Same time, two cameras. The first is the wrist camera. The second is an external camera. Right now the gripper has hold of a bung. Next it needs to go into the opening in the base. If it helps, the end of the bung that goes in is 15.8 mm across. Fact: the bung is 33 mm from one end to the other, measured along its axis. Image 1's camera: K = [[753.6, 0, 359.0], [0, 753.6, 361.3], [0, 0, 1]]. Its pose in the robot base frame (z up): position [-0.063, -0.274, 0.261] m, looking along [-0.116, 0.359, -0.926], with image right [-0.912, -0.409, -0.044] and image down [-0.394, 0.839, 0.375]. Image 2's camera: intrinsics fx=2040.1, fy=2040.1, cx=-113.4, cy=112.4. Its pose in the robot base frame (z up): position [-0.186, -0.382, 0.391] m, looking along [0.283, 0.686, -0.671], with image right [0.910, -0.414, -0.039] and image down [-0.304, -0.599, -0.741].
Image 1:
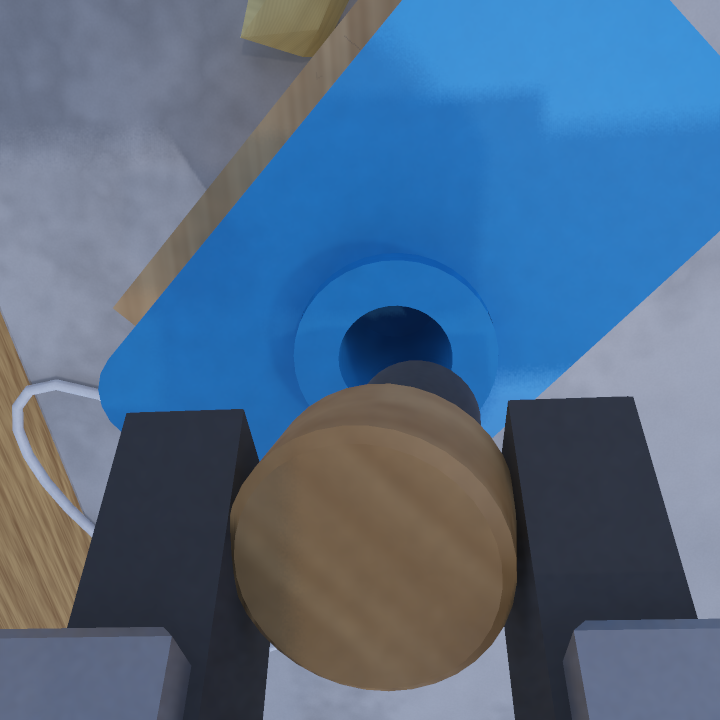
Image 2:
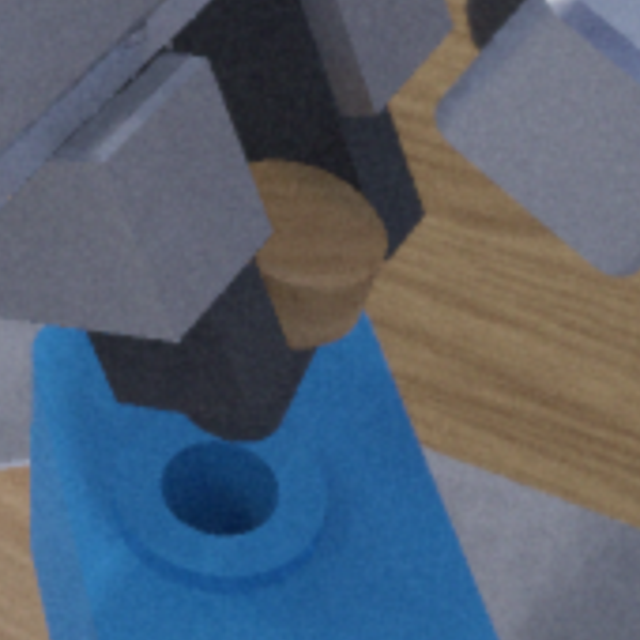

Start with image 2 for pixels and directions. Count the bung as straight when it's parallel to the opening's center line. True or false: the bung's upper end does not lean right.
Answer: false

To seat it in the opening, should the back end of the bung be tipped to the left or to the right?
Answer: left

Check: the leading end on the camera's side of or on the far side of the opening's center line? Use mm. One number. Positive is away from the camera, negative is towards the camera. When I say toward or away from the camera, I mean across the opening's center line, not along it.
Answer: -3.0

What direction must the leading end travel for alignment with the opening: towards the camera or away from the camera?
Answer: away

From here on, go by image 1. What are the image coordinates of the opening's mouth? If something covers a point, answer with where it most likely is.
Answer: [395, 360]

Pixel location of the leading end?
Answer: [418, 420]

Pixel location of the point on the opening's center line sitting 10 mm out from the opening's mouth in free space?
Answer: [395, 388]

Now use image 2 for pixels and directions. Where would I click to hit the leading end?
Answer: [230, 400]

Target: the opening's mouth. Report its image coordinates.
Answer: [219, 487]

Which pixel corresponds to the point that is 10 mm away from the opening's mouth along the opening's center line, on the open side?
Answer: [224, 442]

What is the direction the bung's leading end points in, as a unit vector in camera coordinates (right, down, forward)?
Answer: [-0.14, 0.76, 0.63]

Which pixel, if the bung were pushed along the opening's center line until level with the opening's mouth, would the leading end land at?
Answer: [218, 504]

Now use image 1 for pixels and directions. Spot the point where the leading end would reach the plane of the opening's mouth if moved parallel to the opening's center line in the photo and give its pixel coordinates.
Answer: [413, 350]

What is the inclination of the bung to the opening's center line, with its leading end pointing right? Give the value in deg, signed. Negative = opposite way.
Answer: 8

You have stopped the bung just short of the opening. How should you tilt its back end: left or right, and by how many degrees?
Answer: Right, 8°
